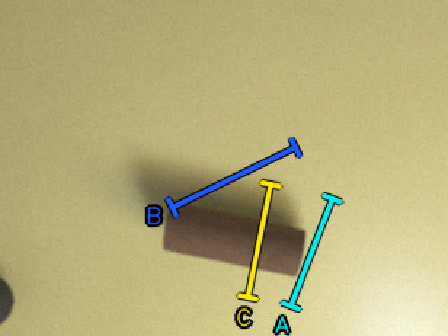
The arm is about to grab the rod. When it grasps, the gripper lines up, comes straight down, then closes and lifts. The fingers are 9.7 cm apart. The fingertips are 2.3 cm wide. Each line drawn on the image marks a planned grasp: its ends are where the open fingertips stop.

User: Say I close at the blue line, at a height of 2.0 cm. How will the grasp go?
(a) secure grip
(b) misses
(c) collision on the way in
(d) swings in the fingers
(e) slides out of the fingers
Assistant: c
